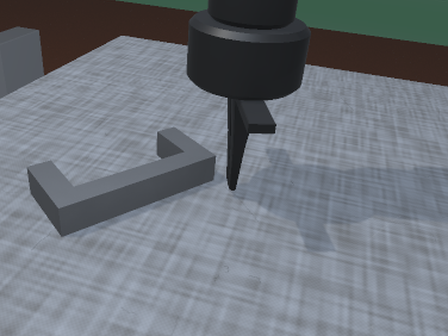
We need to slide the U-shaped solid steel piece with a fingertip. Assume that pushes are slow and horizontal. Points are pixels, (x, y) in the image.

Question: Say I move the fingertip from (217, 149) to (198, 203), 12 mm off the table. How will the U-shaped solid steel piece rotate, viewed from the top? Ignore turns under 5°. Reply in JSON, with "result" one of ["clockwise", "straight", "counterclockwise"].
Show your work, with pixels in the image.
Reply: In the image, it goes mostly down.
The center of mass is at (132, 179).
The push's line passes right of the center of mass.
Pushing down, right of the center of mass, turns it clockwise.
Answer: {"result": "clockwise"}
